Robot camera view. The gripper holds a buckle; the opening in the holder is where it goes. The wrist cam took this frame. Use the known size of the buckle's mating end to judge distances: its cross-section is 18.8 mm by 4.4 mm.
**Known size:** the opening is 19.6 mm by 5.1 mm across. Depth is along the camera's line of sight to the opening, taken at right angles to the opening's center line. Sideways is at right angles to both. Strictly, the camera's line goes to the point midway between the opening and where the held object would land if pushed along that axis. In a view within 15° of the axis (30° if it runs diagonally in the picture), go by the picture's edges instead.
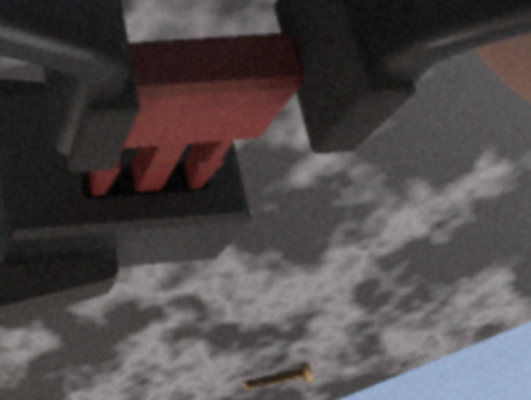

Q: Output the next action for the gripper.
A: It's lined up and straight, so slide it straight in.

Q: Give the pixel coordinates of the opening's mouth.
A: (144, 179)

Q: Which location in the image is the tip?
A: (145, 177)

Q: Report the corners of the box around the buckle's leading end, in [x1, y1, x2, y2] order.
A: [88, 160, 202, 195]

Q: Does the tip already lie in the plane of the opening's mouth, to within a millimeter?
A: Yes

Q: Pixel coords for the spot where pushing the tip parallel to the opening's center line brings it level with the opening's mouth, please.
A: (144, 179)

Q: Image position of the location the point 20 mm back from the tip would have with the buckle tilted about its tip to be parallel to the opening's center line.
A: (175, 120)
